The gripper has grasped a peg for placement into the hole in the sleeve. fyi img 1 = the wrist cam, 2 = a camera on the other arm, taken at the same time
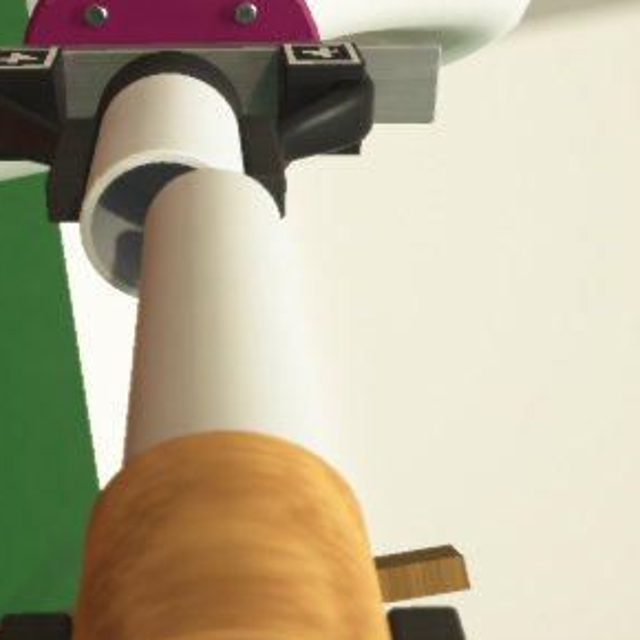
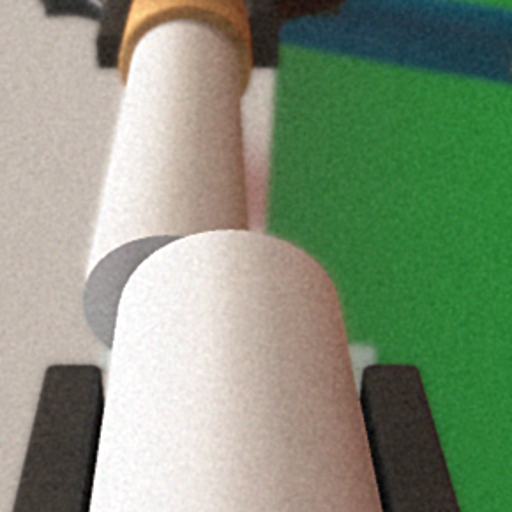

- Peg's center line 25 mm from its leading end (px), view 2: (176, 192)
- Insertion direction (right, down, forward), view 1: [-0.01, -0.41, 0.91]
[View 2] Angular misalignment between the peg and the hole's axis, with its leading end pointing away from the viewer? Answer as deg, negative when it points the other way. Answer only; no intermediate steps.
-1
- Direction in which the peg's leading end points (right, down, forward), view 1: [-0.01, -0.42, 0.91]
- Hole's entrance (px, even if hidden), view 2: (229, 317)
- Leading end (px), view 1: (213, 231)
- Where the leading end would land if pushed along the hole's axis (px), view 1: (212, 226)
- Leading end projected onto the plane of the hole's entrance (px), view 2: (167, 314)
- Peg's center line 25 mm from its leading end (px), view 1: (216, 311)
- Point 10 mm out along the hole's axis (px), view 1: (163, 258)
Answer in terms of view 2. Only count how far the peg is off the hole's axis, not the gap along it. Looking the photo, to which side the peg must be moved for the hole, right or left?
Right
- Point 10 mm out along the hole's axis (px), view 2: (228, 264)
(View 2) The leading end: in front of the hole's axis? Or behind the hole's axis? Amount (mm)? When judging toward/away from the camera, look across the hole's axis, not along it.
0 mm
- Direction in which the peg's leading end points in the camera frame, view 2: [0.00, 0.42, -0.91]
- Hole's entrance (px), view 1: (164, 230)
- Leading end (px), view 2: (168, 305)
